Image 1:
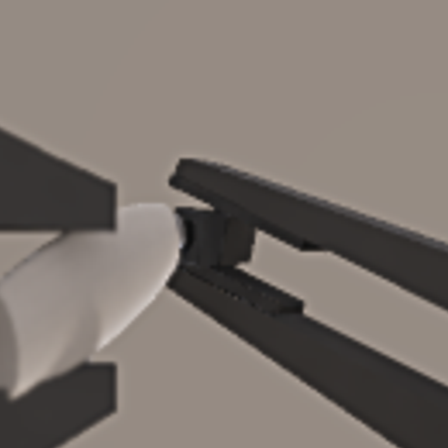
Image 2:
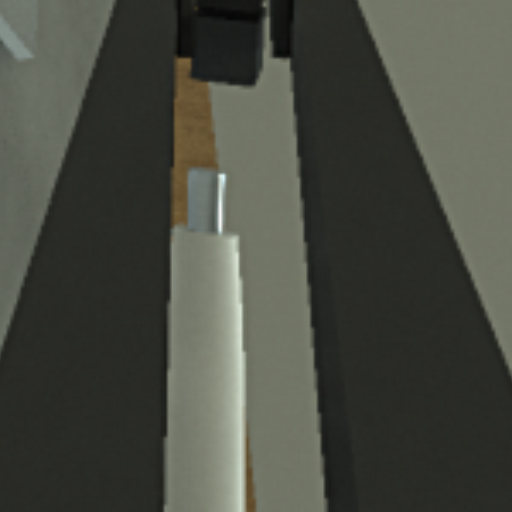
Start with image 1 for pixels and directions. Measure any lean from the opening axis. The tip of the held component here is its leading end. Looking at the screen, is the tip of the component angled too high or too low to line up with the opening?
Too high
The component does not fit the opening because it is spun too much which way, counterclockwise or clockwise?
counterclockwise
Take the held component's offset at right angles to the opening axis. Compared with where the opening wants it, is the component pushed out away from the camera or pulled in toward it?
Pulled in
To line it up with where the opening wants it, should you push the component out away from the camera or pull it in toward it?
Push out
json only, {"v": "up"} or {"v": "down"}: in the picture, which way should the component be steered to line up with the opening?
{"v": "down"}
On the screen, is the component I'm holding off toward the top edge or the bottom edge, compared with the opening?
top
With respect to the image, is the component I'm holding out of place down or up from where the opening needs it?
up
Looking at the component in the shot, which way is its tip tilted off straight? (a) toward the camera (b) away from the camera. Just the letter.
b
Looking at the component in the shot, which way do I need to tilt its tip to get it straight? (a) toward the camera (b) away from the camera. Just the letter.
a
